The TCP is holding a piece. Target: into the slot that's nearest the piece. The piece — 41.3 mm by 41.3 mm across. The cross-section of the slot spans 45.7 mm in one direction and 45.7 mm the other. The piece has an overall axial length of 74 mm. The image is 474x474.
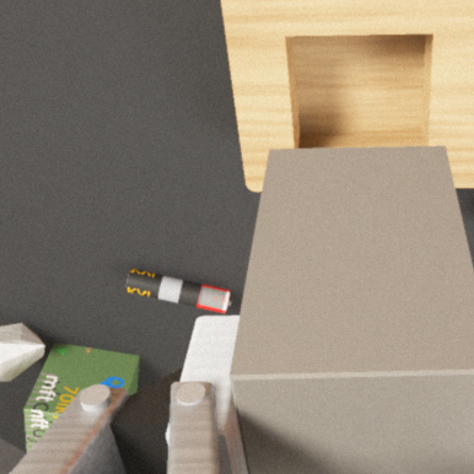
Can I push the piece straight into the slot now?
Yes. It's lined up and straight, so guide it straight in.
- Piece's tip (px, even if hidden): [359, 219]
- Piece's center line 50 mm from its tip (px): [362, 359]
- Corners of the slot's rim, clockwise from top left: [284, 36], [433, 33], [427, 164], [295, 167]
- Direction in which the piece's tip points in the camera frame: [-0.03, -0.63, 0.78]
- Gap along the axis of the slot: 68.5 mm
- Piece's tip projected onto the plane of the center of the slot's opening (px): [356, 103]
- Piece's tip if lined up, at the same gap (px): [363, 220]
